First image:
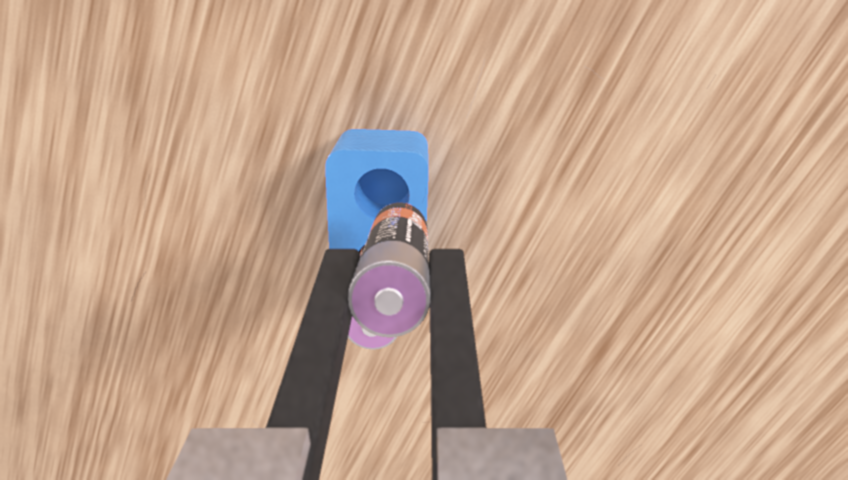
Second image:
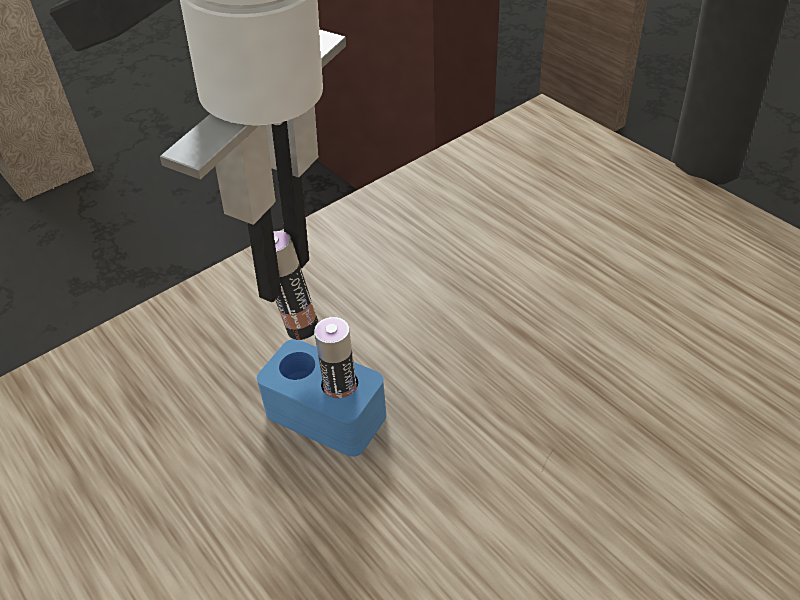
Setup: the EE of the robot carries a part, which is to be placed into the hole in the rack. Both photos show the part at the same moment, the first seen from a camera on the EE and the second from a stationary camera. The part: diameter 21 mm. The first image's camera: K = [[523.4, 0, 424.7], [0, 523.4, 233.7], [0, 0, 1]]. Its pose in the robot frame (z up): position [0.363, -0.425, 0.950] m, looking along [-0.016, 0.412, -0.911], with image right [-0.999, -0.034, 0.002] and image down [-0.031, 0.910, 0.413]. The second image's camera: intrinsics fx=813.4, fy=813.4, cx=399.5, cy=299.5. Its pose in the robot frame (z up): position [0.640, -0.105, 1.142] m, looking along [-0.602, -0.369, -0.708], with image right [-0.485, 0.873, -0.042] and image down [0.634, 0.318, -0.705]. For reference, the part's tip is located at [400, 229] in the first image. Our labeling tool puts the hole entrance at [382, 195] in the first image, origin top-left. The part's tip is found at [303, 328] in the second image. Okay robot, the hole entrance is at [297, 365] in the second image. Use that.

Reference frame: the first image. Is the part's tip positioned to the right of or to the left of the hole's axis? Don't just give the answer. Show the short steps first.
Tip at [400, 229], hole at [382, 195]
Gap along the axis ≈ 28.3 mm
Pushed straight in, it lands at [402, 202]
Its miss has a component of 21.9 px to the right
Scale that way ≈ 2.33 px/mm
Offset = 21.9 / 2.33 = 9.4 mm
Answer: right
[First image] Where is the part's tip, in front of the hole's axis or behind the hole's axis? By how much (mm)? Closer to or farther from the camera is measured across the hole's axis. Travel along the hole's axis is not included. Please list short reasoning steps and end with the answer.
The first image: tip at [400, 229], hole at [382, 195]
The second image: tip at [303, 328], hole at [297, 365]
Let g be the gap along the axis, d the offset away from the first image's camera, and s the offset to the right in the first image
s ≈ 9.4 mm
In the first image it looks 11.2 mm out along the axis: 0.35 g + 0.93 d - 0.06 s = 11.2
In the second image it looks 22.0 mm out along the axis: 0.66 g - 0.58 d + 0.48 s = 22.0
Solving: g = 28.3 mm, d = 2.0 mm
Answer: 2.0 mm behind
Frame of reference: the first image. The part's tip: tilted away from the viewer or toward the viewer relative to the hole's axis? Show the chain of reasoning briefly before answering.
If it were straight, the part would be seen about 24° from end-on
It's seen about 15° from end-on
Its rear end leans 24 - 15 = 9° toward the viewer, so its tip points away from the viewer
Answer: away
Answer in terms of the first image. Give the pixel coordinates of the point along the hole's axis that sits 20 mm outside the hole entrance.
[378, 212]
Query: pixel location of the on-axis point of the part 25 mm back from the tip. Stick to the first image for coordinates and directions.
[397, 248]
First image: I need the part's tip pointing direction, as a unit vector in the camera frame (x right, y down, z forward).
[-0.01, -0.27, 0.96]
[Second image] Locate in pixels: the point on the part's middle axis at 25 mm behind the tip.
[293, 299]
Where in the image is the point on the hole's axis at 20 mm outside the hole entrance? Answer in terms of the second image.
[293, 345]
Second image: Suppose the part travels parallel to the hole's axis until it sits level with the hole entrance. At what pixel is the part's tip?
[308, 357]
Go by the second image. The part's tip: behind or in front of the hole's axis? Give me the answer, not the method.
behind
